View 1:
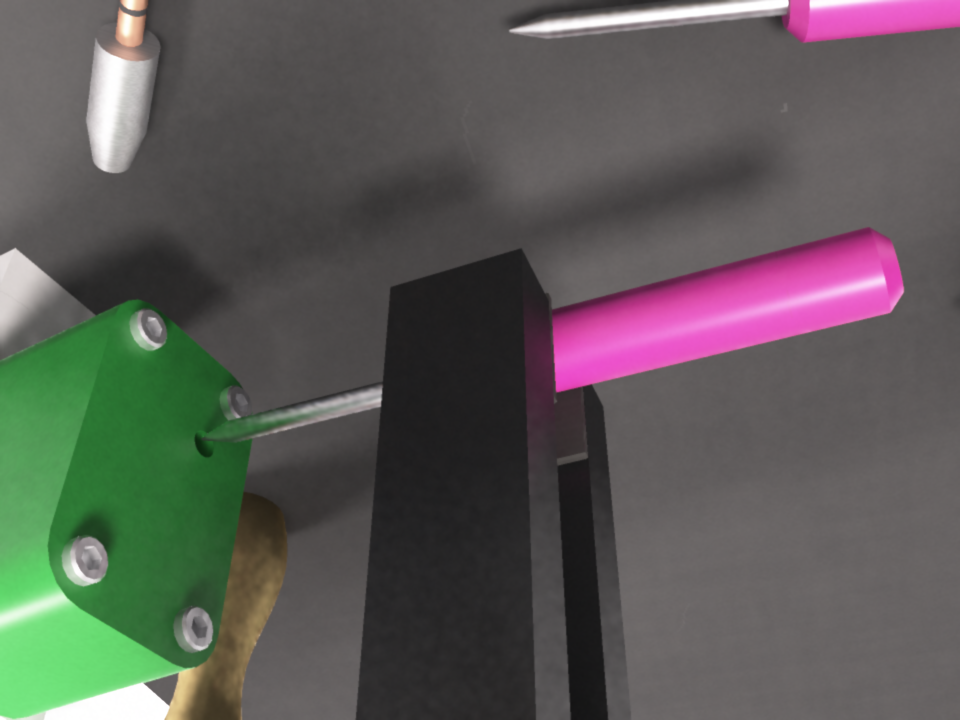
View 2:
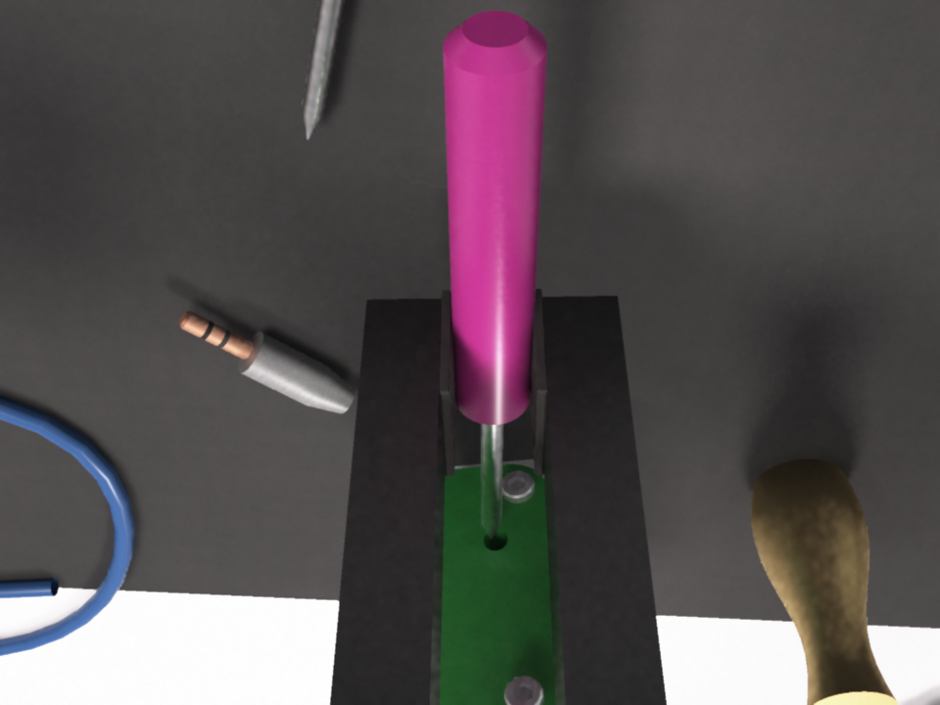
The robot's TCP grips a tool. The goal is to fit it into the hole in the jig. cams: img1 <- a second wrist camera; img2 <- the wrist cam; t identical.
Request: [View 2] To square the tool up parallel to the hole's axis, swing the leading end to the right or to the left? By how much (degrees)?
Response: 8 deg right
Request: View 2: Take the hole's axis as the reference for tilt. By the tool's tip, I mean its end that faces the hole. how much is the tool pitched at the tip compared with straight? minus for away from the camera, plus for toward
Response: -2°
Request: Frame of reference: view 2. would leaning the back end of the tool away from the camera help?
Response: yes
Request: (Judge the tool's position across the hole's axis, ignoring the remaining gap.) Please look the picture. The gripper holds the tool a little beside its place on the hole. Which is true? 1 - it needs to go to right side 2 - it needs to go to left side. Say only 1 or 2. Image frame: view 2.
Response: 1
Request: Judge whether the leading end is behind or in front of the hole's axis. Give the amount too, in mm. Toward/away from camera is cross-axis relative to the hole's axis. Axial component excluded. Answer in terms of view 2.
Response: 0.6 mm behind
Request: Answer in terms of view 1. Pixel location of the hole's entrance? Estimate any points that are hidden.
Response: (204,444)
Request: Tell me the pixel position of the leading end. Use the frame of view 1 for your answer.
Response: (202,438)
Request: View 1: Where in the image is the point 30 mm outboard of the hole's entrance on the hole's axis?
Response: (375,377)
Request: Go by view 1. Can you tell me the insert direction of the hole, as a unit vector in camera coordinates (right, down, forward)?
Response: [-0.87, 0.33, 0.38]
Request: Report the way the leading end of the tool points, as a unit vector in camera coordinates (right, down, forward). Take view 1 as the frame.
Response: [-0.93, 0.23, 0.28]
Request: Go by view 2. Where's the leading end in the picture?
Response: (491,537)
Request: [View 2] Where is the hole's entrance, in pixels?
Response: (495,540)
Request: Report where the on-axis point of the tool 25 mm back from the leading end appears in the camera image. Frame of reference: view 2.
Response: (491,450)
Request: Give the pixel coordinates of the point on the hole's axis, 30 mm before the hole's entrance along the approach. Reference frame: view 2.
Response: (467,433)
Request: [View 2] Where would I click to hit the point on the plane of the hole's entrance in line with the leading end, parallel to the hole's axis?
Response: (491,538)
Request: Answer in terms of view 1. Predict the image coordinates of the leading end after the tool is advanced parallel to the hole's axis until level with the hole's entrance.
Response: (201,439)
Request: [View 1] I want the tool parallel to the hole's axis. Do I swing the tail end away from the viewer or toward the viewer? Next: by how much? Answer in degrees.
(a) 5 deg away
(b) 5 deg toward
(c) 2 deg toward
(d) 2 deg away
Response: b
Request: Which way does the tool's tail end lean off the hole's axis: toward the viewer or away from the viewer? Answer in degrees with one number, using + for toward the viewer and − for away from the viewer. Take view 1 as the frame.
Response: -5
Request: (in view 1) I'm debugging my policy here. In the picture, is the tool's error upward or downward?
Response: Upward
